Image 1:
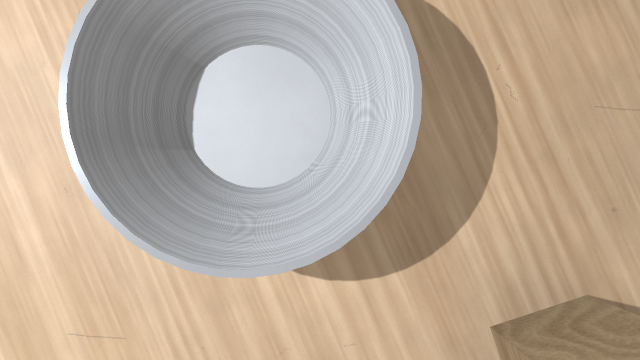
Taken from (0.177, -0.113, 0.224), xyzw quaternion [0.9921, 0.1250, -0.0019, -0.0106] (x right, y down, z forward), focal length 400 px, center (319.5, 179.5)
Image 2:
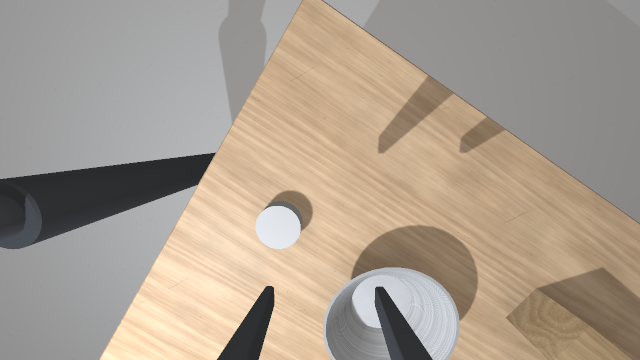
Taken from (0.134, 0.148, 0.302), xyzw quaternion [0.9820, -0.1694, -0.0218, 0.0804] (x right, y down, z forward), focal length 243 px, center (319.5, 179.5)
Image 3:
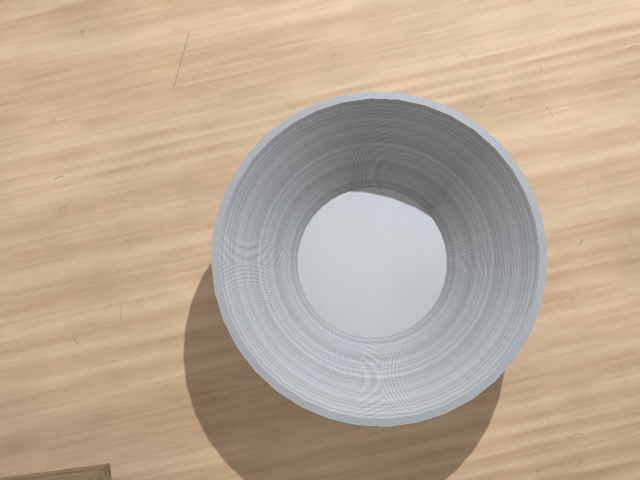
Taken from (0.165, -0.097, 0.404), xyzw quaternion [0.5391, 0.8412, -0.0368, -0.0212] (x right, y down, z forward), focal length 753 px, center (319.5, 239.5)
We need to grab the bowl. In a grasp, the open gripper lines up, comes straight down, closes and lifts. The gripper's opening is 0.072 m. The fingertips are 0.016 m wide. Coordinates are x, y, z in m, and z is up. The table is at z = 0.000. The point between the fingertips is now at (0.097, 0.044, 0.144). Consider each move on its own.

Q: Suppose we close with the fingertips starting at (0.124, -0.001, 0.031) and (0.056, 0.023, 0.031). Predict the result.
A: A finger hits the bowl on the way in.

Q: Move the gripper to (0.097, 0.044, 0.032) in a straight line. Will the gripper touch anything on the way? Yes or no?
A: No
